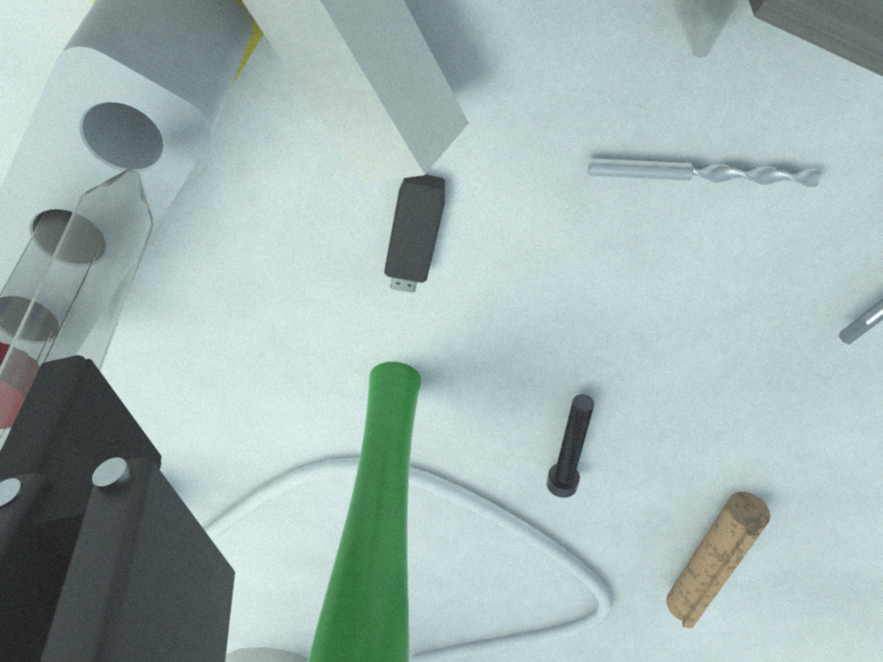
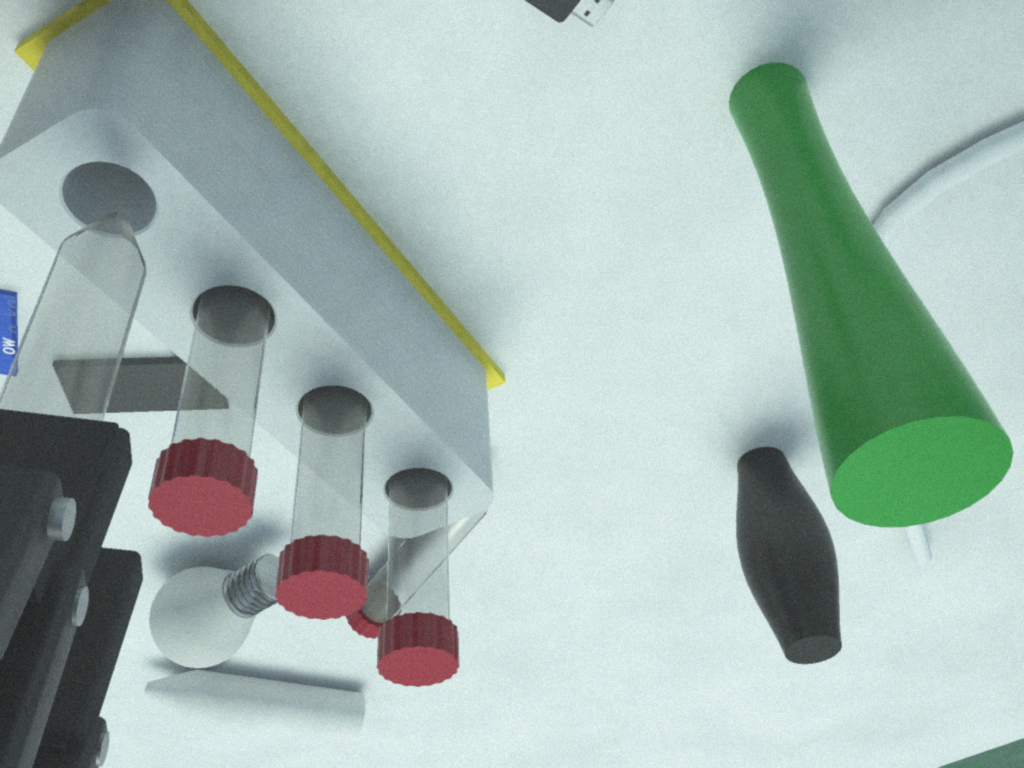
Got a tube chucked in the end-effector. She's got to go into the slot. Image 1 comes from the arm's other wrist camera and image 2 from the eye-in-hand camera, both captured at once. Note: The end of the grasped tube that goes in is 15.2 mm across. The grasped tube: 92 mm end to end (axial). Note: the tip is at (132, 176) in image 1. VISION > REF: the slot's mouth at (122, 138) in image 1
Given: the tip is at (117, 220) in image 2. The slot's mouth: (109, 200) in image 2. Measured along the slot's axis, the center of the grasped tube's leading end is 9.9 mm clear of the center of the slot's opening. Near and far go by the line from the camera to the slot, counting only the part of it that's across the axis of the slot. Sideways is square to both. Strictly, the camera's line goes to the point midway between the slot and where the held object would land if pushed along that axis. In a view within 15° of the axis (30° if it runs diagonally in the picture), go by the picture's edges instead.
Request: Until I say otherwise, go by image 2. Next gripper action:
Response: Swing the tube's back end 3° farther from the camera, pivoting on its tip. Move the tube 2 mm left and 5 mm farther from the camera. Then push it straight in.
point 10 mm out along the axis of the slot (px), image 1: (108, 165)
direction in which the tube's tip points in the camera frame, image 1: [0.01, -0.72, 0.70]
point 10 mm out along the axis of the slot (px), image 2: (98, 233)
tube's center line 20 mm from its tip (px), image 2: (94, 287)
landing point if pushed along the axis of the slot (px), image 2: (127, 187)
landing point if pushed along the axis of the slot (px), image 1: (145, 148)

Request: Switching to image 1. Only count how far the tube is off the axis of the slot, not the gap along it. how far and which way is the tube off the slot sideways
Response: 5 mm right

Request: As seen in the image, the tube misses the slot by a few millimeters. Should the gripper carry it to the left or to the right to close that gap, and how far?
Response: To the left, 5 mm
